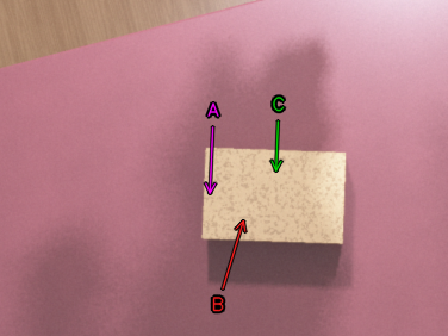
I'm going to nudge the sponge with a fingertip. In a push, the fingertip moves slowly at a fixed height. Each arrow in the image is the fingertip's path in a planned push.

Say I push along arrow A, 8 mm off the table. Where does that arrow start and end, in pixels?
From (212, 126) to (210, 193)

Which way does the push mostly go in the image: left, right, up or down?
down

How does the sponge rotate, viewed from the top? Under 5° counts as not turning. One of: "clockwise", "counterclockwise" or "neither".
counterclockwise
